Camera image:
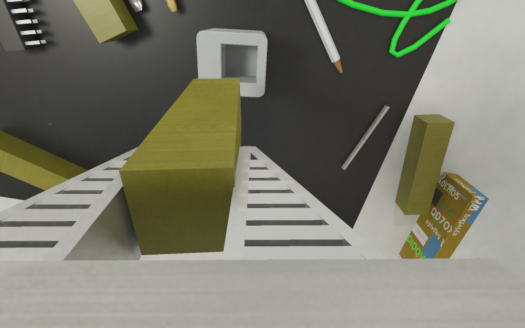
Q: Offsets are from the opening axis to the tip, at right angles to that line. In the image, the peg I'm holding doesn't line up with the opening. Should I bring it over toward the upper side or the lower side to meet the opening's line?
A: upper
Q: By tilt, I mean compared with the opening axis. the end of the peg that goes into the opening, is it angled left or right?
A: left
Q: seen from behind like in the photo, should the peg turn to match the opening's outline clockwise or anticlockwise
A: clockwise
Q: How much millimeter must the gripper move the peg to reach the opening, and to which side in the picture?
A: 9.3 mm to the right
